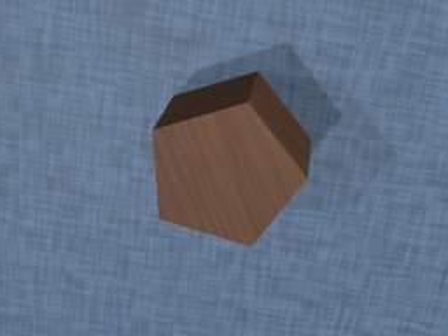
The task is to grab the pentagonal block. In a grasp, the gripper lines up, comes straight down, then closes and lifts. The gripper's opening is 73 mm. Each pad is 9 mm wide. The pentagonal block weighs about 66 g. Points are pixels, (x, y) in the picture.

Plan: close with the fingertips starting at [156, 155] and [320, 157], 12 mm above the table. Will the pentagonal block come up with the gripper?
Yes
